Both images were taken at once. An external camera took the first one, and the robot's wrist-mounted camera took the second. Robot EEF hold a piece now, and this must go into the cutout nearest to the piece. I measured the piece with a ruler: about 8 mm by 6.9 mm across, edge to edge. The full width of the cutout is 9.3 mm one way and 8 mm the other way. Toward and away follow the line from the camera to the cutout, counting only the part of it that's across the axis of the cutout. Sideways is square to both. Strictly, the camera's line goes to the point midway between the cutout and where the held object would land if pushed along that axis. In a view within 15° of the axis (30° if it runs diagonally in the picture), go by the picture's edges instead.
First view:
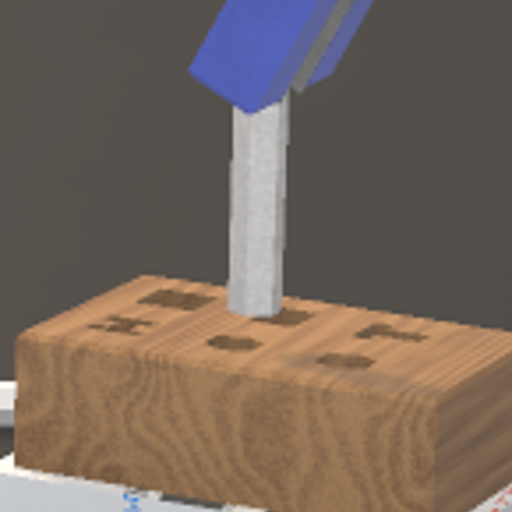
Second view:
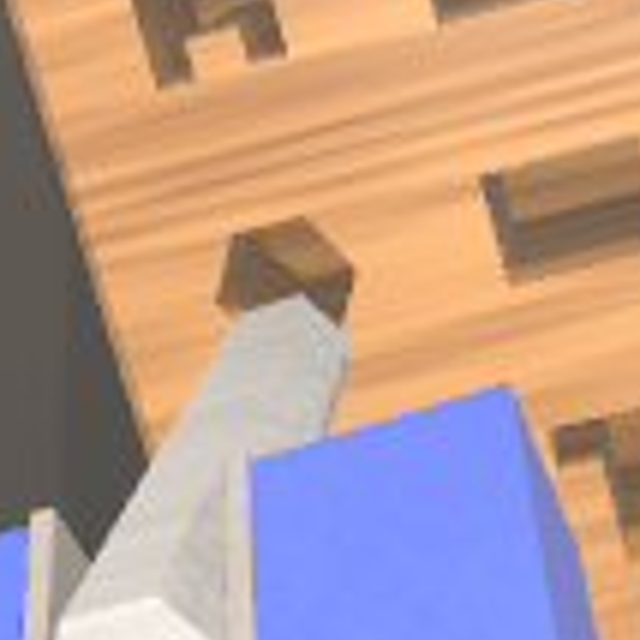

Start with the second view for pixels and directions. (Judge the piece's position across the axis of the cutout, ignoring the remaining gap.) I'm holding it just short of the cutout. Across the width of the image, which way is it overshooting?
To the right.
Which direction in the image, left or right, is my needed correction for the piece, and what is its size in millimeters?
Left, 2.0 mm
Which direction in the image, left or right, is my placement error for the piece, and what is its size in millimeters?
Right, 2.0 mm
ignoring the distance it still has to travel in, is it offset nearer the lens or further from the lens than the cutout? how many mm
further from the lens, 2.4 mm
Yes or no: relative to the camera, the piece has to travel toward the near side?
Yes
